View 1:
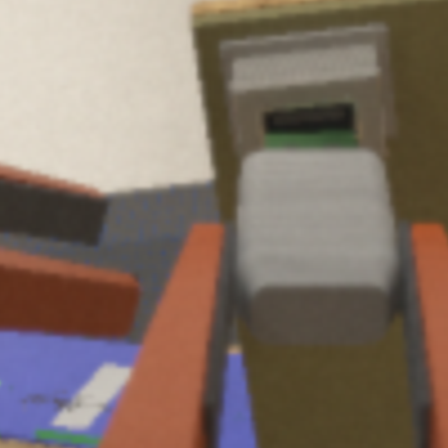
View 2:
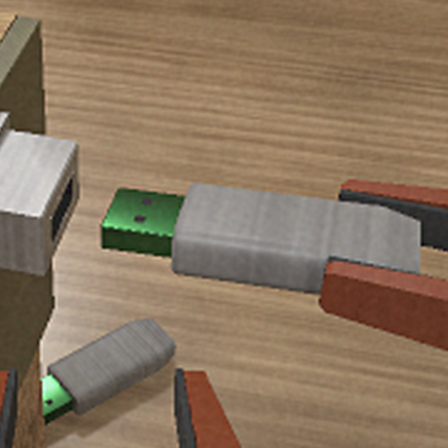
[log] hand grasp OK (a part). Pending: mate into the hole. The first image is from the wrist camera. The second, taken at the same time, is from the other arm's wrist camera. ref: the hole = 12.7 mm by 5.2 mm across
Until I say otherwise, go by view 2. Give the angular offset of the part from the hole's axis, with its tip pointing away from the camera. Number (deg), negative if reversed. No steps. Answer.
1
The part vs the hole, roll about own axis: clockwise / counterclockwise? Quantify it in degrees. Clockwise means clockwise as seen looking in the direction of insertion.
clockwise, 7°
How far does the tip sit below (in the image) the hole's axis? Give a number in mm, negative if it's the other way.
0.1
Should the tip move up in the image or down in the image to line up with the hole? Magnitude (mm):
up, 0.1 mm
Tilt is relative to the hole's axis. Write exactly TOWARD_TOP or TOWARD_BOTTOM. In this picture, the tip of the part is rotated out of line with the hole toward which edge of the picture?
TOWARD_BOTTOM
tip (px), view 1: (311, 148)
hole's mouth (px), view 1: (309, 124)
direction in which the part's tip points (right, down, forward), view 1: [-0.02, -0.29, 0.96]
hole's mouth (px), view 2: (62, 207)
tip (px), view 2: (109, 217)
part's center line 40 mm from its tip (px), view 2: (358, 250)
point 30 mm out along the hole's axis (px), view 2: (242, 239)
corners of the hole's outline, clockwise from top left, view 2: (73, 172), (73, 196), (51, 244), (50, 220)
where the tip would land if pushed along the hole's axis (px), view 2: (62, 208)
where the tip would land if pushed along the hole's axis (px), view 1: (310, 126)
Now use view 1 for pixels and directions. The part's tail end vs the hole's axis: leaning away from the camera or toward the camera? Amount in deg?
toward, 2°
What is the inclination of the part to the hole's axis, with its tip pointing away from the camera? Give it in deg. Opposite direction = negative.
2
